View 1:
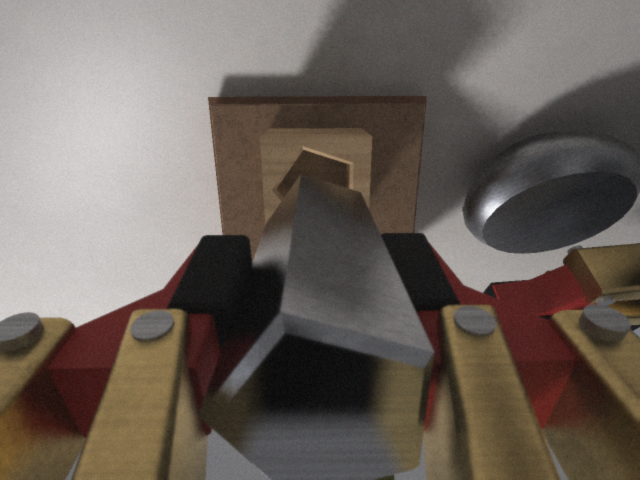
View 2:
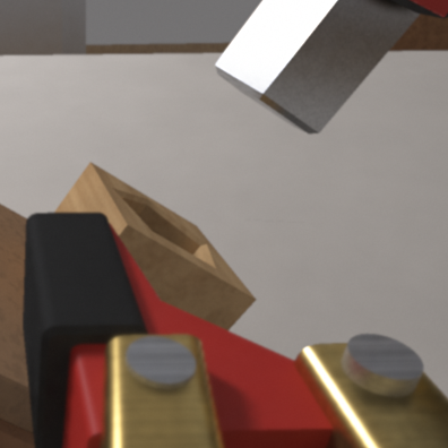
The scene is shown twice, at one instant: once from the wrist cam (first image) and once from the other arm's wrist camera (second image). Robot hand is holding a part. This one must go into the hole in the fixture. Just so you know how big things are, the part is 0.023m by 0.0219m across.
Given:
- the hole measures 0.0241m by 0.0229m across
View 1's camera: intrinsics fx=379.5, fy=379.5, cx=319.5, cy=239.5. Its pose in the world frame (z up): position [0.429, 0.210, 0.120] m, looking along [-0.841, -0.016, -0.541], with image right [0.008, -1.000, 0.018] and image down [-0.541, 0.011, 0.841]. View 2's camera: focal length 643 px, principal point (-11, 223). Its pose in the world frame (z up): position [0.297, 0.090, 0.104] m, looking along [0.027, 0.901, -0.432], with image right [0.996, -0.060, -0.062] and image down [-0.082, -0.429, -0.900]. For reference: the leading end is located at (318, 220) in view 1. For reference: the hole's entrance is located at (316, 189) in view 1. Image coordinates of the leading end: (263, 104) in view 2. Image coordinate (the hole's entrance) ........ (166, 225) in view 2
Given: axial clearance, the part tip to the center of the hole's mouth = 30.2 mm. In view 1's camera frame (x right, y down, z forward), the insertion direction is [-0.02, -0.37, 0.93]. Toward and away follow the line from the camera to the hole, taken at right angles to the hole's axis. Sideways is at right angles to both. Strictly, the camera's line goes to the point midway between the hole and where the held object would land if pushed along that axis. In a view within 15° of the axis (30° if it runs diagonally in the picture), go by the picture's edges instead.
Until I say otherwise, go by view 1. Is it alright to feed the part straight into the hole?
Yes. It's lined up and straight, so push it straight in.
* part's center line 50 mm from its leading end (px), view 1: (322, 360)
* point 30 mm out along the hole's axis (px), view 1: (318, 220)
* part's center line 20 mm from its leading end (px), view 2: (335, 13)
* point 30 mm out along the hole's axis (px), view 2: (262, 105)
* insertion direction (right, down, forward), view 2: [-0.53, 0.78, 0.34]
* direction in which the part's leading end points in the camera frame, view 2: [-0.53, 0.78, 0.33]
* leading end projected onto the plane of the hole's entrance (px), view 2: (166, 225)
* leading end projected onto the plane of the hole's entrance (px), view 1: (316, 189)
